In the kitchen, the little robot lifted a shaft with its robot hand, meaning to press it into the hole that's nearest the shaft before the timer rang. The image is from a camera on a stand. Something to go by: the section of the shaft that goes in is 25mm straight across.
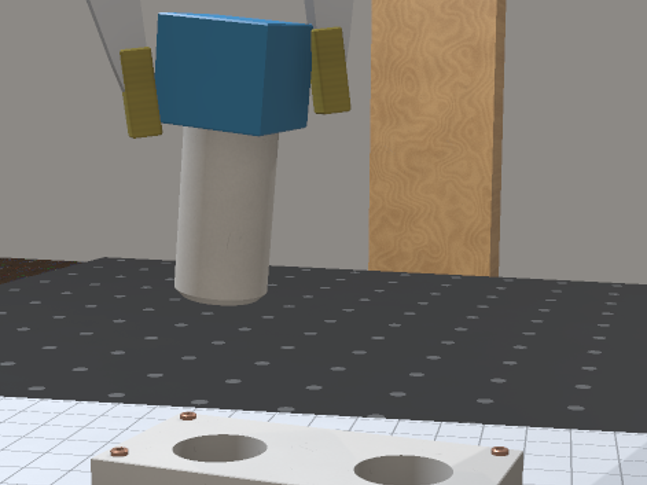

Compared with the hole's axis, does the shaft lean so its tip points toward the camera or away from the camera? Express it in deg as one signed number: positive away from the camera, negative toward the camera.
6

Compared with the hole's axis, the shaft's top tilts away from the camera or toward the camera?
toward

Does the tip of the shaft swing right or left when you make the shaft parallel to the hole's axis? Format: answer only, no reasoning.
right

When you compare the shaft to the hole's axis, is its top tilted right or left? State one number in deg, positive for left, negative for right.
-4

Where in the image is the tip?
(220, 295)

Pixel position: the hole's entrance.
(220, 447)

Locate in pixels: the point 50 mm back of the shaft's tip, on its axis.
(232, 111)

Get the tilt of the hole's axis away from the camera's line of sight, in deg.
73 degrees

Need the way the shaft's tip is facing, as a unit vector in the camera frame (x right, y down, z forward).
[-0.09, 0.97, 0.21]

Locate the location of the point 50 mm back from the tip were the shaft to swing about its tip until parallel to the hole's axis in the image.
(219, 109)

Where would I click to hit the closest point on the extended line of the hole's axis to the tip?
(219, 294)

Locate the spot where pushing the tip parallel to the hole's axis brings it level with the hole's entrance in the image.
(221, 449)

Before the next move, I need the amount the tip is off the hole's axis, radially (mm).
1.6 mm
